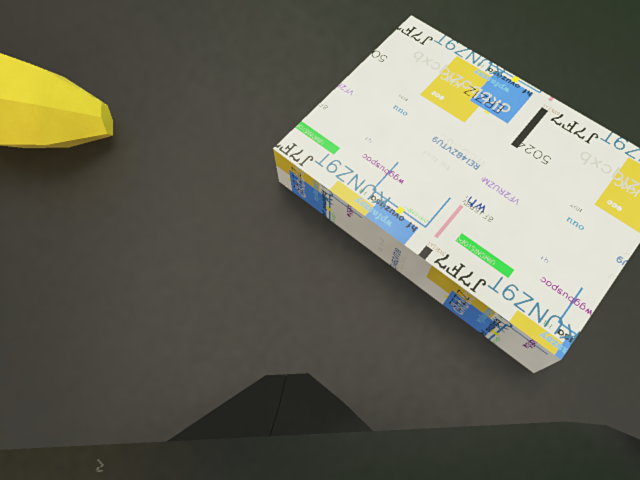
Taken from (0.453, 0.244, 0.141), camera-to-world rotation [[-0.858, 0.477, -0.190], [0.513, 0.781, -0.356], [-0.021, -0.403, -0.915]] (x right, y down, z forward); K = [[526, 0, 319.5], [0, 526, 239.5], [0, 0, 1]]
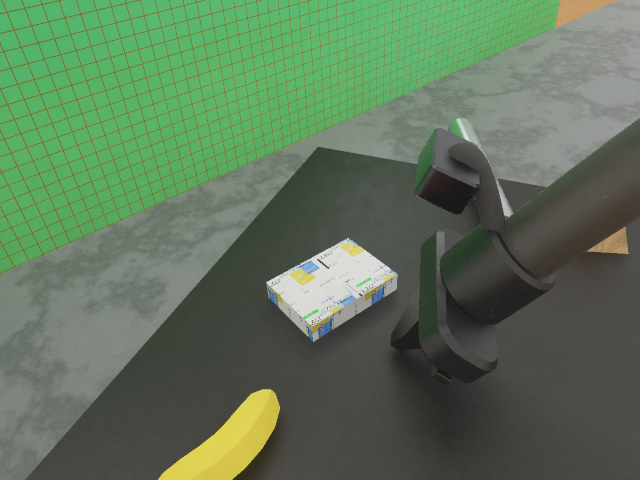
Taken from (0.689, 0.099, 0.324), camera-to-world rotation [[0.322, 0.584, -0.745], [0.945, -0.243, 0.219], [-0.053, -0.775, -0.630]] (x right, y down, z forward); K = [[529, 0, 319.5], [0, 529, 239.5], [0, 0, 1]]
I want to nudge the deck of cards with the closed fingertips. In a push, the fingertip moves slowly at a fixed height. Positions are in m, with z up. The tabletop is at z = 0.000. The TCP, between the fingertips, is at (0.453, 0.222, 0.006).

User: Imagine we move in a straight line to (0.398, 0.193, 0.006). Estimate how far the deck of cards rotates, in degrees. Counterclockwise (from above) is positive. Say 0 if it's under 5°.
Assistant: -11
